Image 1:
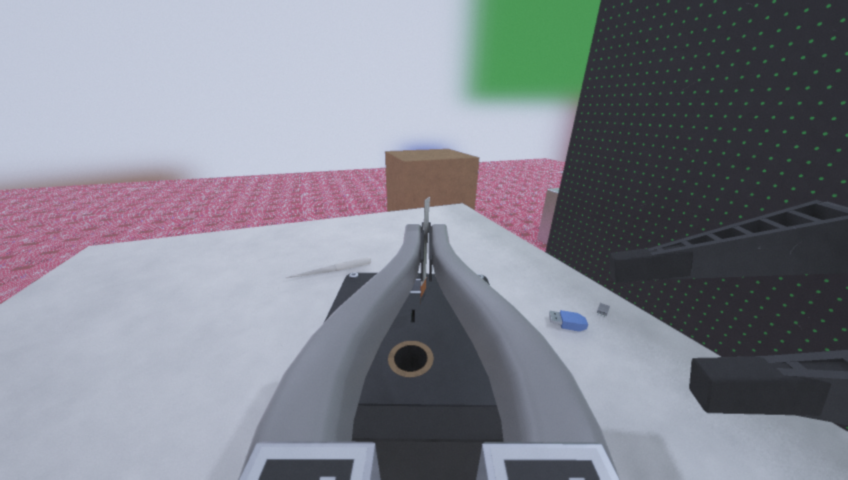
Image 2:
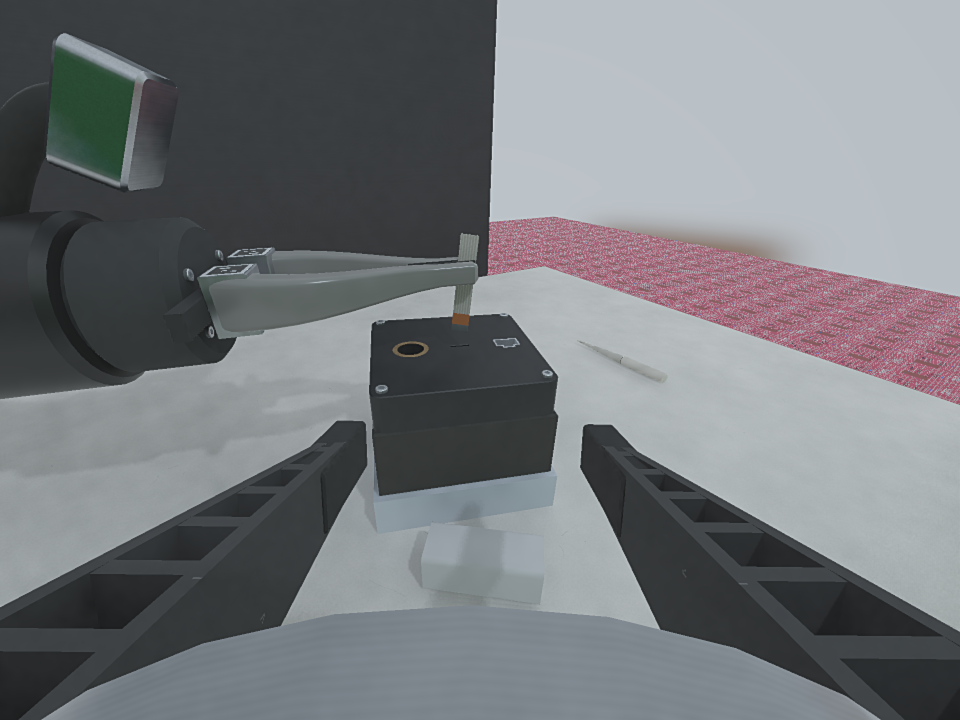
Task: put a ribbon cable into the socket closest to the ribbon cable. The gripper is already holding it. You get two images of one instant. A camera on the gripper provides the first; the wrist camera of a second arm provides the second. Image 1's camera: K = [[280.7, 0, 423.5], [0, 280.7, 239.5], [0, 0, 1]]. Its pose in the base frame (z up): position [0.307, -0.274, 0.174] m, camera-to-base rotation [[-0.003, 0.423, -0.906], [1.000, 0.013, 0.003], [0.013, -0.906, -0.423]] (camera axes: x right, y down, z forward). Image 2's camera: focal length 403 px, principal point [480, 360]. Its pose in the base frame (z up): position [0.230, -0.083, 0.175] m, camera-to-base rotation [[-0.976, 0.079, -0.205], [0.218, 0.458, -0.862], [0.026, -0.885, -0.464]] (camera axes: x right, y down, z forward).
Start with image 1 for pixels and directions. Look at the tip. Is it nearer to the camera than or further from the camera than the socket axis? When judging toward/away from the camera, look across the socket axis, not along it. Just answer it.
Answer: nearer
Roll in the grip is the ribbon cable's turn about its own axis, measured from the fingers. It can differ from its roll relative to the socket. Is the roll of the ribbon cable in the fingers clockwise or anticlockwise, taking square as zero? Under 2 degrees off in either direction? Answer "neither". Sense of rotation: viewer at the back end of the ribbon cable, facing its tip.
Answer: clockwise
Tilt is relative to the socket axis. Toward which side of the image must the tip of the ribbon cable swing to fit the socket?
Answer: Right
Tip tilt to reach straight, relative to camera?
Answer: 5° away from the camera.
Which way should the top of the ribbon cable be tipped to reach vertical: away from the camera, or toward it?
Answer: toward
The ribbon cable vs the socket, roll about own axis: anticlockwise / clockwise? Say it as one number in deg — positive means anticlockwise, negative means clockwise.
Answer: -14
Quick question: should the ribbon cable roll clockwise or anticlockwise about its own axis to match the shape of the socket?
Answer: anticlockwise
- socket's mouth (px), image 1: [413, 315]
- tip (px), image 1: [422, 299]
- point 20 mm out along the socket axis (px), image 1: [413, 282]
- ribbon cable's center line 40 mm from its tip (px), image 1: [426, 220]
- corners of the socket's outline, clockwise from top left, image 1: [412, 309], [415, 309], [414, 322], [411, 322]
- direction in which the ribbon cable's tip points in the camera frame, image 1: [-0.04, 0.94, 0.33]
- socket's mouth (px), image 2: [459, 345]
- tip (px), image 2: [459, 331]
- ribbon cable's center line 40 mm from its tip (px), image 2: [467, 255]
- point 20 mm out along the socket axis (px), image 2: [459, 311]
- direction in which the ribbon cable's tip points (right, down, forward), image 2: [-0.12, 0.88, 0.47]
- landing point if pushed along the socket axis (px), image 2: [459, 349]
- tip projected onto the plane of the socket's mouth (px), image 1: [422, 317]
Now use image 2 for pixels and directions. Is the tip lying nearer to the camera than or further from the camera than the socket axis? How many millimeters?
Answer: nearer, 4.8 mm
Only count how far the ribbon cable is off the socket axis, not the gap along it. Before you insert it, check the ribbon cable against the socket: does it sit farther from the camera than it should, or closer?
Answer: Closer
